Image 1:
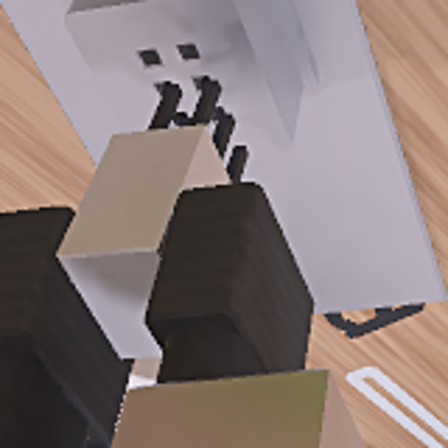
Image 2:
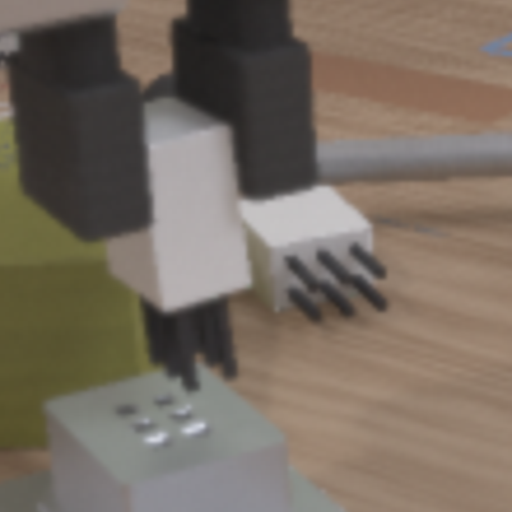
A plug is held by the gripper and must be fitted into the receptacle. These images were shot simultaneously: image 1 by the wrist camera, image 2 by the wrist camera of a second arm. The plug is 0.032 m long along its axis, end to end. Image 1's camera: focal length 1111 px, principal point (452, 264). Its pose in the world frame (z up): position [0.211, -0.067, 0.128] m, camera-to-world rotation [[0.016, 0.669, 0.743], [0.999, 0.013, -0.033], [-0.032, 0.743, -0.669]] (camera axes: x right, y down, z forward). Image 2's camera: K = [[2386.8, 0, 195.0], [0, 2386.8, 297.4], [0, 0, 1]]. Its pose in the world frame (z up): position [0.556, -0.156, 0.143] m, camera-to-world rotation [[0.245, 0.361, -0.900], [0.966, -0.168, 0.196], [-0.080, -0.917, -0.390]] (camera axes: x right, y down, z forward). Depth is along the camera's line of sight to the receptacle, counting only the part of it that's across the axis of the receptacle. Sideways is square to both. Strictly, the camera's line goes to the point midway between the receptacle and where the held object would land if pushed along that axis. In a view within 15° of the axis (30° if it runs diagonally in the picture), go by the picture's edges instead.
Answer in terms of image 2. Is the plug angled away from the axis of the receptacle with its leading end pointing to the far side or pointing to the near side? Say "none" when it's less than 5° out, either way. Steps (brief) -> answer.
If it were straight, the plug would be seen about 65° from end-on
It's seen about 67° from end-on
Its tail end leans 67 - 65 = 2° to the far side, so its leading end points to the near side
Answer: none
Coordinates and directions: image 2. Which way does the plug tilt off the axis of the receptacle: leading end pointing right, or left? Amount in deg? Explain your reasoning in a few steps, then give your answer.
Leading end at (193, 370)
30 mm back along its center line: (157, 133)
If it were straight, that would be at (172, 134)
The difference has a component of 15.0 px left
At about 8.67 px/mm, that's 15.0 / 8.67 = 1.7 mm
Its tail end leans asin(1.7 / 30) = 3° that way, so its leading end points right
Answer: 3° right
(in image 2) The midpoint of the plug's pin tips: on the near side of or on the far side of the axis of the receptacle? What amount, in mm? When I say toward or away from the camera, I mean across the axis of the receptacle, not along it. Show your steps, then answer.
Image 2: leading end at (193, 370), receptacle at (162, 420)
Image 1: leading end at (208, 120), receptacle at (183, 88)
Let g be the gap along the axis, d the offset away from image 2's camera, and s the offset to the right in image 2
s ≈ 4.2 mm
In image 2 it looks 5.6 mm out along the axis: 0.9 g + 0.44 d = 5.6
In image 1 it looks 2.9 mm out along the axis: 0.66 g - 0.73 d - 0.16 s = 2.9
Solving: g = 6.0 mm, d = 0.5 mm
Answer: 0.5 mm to the far side
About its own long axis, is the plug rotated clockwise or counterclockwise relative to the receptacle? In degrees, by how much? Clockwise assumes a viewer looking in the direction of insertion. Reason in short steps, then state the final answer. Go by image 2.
Across its leading end, its midline runs from (168, 378) to (218, 362)
Matched to the receptacle, that would run from (168, 378) to (218, 362)
So it's rolled about 0°
Answer: 0°
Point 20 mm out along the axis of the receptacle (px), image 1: (150, 198)
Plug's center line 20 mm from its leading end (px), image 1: (166, 231)
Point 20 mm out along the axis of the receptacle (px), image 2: (148, 267)
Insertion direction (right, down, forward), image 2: [0.08, 0.92, 0.39]
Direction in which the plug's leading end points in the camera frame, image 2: [0.14, 0.92, 0.36]
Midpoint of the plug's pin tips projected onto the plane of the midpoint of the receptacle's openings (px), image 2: (197, 415)
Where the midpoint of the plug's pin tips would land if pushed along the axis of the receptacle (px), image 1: (217, 89)
